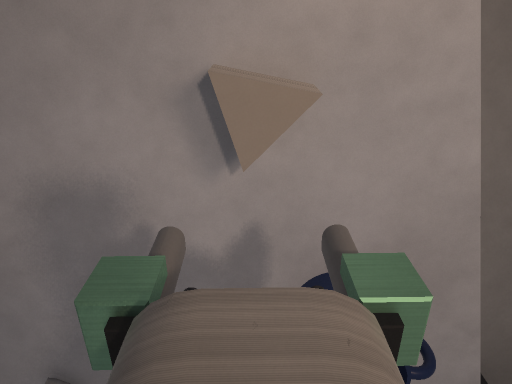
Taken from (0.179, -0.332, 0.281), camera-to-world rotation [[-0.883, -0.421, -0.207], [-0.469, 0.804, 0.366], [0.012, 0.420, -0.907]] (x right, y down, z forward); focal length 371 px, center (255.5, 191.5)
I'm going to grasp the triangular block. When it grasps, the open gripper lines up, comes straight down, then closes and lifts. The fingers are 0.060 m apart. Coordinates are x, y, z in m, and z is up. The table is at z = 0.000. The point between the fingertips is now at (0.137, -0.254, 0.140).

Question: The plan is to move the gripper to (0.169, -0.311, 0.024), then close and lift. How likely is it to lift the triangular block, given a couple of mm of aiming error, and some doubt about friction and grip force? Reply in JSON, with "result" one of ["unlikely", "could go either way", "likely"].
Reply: {"result": "unlikely"}

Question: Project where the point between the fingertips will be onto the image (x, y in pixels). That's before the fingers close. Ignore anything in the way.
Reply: (250, 59)

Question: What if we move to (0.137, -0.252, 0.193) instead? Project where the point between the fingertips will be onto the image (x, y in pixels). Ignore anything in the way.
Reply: (250, 337)

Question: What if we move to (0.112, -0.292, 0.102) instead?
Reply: (330, 164)

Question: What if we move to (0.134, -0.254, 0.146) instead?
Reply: (260, 251)

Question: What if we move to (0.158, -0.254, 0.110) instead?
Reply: (215, 191)

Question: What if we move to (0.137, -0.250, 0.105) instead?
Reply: (248, 211)

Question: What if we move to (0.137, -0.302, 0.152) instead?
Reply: (314, 159)

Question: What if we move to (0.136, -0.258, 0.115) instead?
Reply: (257, 208)

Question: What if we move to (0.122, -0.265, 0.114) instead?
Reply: (289, 208)
